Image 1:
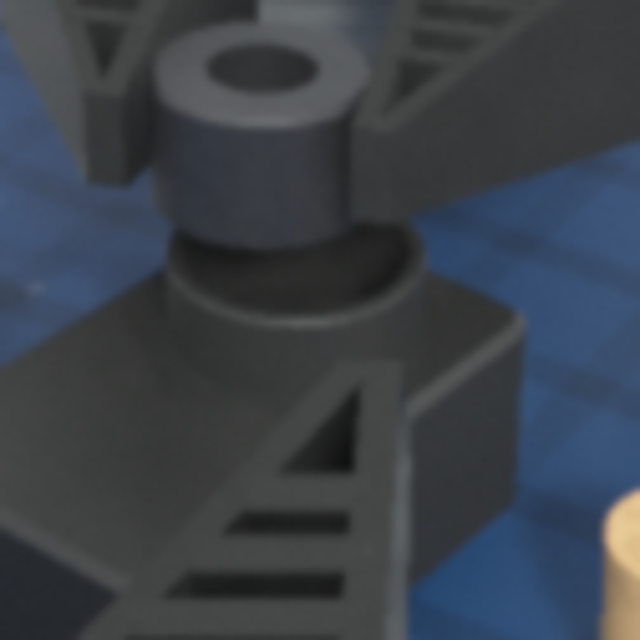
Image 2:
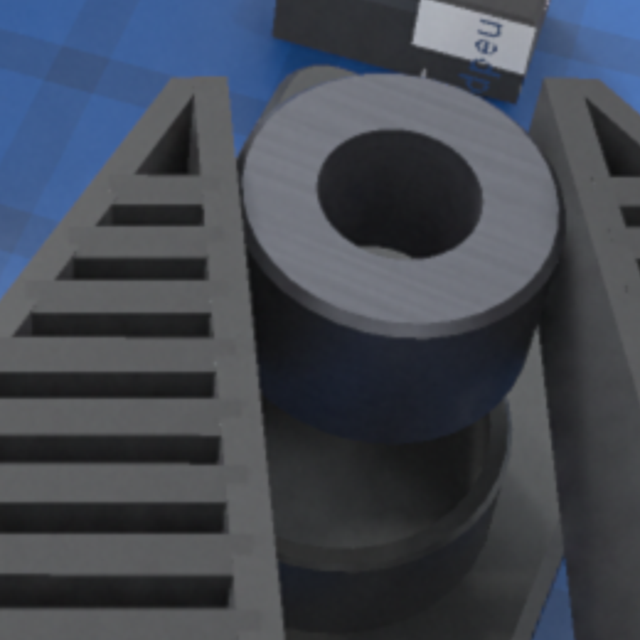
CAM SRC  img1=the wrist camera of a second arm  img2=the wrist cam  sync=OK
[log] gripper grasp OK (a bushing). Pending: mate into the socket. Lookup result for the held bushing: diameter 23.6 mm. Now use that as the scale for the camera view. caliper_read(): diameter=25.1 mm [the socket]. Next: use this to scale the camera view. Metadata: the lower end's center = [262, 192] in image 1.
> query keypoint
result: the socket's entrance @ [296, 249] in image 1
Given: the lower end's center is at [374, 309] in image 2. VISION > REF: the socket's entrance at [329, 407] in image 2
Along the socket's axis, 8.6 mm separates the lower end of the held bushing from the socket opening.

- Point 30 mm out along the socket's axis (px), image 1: [294, 0]
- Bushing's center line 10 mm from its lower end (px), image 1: [262, 107]
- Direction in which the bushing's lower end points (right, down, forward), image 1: [-0.06, 0.83, 0.56]
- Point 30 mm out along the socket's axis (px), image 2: [374, 154]
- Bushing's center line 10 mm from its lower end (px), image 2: [391, 230]
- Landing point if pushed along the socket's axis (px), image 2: [361, 375]
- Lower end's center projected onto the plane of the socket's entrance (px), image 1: [263, 260]
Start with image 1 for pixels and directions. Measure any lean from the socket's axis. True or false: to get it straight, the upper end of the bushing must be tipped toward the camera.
True
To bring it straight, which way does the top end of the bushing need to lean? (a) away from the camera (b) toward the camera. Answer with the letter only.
b
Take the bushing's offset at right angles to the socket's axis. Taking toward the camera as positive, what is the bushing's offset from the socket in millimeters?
2.3 mm
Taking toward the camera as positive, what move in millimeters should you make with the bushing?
-2.3 mm
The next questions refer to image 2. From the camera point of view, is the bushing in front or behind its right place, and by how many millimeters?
Behind, 3.7 mm
